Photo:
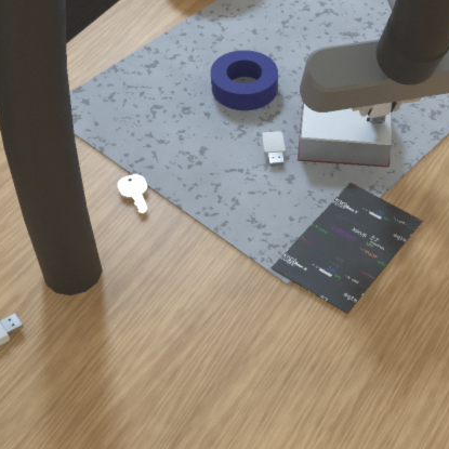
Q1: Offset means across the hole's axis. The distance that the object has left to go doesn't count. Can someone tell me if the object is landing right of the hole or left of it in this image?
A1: It's landing right of it.
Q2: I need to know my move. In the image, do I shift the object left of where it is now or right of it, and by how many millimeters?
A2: Left of it, 2.9 mm
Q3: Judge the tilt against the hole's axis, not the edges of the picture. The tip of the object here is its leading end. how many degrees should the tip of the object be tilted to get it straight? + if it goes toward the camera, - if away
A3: +10.3°
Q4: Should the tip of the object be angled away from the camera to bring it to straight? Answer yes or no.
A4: no
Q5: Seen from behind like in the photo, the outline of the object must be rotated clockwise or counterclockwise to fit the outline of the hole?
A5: clockwise
